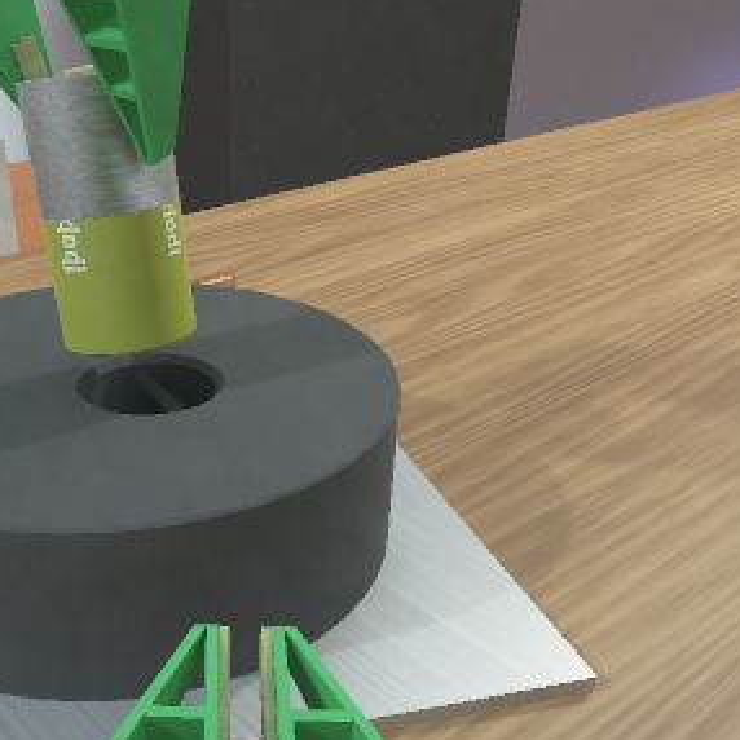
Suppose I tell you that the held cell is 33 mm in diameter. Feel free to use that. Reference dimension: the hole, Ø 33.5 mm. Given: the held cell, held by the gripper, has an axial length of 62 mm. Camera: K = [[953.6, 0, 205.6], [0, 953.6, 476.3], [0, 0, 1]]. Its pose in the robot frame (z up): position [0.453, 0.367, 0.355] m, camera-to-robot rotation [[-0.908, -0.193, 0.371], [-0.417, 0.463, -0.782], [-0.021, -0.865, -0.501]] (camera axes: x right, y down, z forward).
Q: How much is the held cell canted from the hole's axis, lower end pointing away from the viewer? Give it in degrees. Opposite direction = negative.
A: -7

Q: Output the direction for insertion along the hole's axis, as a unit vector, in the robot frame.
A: [0.00, 0.00, -1.00]

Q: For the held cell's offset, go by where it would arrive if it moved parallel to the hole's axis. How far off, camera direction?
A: 3 mm too far from the camera.

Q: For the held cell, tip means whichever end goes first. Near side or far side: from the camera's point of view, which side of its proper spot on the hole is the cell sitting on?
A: Far side

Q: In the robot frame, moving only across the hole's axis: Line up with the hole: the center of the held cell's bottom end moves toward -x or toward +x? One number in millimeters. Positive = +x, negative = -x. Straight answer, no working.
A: -5

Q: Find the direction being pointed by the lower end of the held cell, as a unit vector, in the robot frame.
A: [-0.14, 0.06, -0.99]

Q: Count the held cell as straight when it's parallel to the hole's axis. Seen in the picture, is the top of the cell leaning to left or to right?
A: left

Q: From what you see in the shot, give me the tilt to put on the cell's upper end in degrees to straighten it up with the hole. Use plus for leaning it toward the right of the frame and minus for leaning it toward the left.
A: 5°
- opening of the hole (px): (150,382)
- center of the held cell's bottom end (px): (130,335)
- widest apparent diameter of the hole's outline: 132 px
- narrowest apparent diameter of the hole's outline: 54 px
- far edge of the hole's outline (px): (148,356)
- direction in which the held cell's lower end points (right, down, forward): [0.12, 0.91, 0.40]
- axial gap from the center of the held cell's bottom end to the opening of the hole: 12 mm
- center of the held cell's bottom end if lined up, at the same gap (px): (148,339)
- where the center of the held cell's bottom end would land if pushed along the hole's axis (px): (133,378)
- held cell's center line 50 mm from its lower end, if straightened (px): (117,125)
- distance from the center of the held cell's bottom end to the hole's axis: 5 mm
